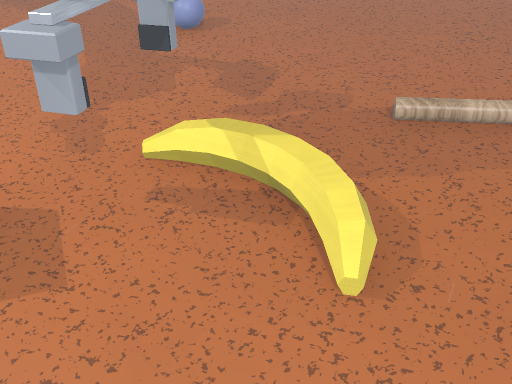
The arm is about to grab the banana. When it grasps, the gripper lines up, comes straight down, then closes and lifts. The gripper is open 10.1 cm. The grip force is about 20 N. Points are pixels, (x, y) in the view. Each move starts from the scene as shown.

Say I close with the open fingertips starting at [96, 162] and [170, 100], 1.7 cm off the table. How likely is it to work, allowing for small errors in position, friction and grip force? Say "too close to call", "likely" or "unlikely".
unlikely

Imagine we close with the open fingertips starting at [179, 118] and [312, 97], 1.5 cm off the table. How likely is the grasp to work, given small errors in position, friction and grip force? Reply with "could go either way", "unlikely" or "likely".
unlikely

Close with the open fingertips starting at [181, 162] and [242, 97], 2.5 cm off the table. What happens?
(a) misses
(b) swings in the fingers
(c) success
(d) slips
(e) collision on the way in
d

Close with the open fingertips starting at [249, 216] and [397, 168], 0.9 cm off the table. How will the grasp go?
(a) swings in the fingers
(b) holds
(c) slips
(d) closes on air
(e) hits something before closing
b

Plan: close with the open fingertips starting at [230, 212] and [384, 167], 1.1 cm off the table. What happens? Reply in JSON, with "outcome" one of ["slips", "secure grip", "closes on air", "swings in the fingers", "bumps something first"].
{"outcome": "secure grip"}

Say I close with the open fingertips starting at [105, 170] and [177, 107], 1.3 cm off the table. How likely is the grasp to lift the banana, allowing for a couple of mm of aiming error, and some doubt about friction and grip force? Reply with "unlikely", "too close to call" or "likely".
unlikely

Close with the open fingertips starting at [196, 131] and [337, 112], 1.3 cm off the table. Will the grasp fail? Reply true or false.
true

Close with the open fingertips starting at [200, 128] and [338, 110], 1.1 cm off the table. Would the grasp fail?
Yes
